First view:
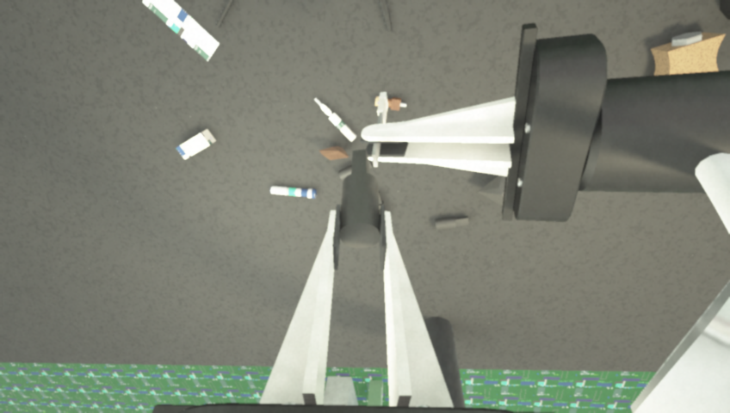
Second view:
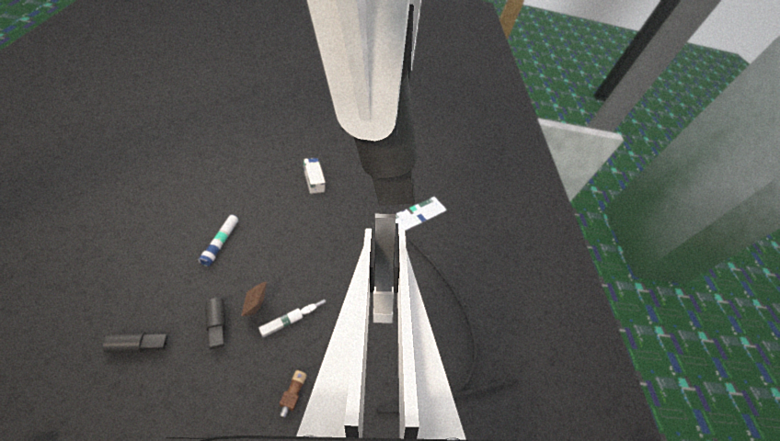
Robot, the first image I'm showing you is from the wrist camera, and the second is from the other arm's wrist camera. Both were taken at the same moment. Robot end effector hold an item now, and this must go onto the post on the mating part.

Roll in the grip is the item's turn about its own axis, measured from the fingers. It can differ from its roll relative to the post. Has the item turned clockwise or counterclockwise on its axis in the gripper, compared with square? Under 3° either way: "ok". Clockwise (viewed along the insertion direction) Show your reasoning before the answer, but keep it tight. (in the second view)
Across its leading end, its midline runs from (379, 198) to (414, 196)
Square in the fingers, that would run from (380, 196) to (414, 198)
So it's rolled about 10° counterclockwise
Answer: counterclockwise
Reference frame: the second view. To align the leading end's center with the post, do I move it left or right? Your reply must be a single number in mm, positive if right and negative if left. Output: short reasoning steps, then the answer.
Leading end at (396, 197), post at (385, 215)
Gap along the axis ≈ 3.8 mm
Pushed straight on, it lands at (396, 203)
Its miss has a component of 10.5 px right
Scale that way ≈ 2.41 px/mm
Offset = 10.5 / 2.41 = 4.4 mm
Answer: -4.4
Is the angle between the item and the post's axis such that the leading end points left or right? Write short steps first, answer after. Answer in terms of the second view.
Leading end at (396, 197)
30 mm back along its center line: (386, 142)
If it were straight, that would be at (400, 137)
The difference has a component of 14.2 px left
At about 2.86 px/mm, that's 14.2 / 2.86 = 5.0 mm
Its tail end leans asin(5.0 / 30) = 10° that way, so its leading end points right
Answer: right
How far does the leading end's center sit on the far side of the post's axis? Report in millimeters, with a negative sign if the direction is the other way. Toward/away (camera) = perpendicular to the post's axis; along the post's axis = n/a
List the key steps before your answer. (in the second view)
The second view: leading end at (396, 197), post at (385, 215)
The first view: leading end at (361, 159), post at (374, 161)
Let g be the gap along the axis, d the offset away from the second view's camera, and s the offset to the right in the second view
s ≈ 4.4 mm
In the second view it looks 7.7 mm out along the axis: 0.66 g + 0.75 d - 0.02 s = 7.7
In the first view it looks -8.0 mm across the axis (right is positive): -0.97 d - 0.25 s = -8.0
Solving: g = 3.7 mm, d = 7.1 mm
Answer: 7.1
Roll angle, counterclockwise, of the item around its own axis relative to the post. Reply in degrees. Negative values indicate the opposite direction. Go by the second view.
-1
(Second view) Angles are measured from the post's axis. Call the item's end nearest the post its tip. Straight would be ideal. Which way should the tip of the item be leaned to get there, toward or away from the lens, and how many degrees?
Toward the lens, 4°
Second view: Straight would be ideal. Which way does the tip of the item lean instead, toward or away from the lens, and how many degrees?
Away from the lens, 4°
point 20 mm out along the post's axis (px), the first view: (371, 180)
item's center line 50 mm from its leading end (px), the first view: (360, 226)
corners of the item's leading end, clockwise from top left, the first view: (352, 150), (366, 148), (370, 167), (356, 168)
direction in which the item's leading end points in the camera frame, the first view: [0.01, -0.75, 0.66]
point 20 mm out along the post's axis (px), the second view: (386, 179)
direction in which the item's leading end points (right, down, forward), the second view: [0.15, 0.60, 0.78]
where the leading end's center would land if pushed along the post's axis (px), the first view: (362, 155)
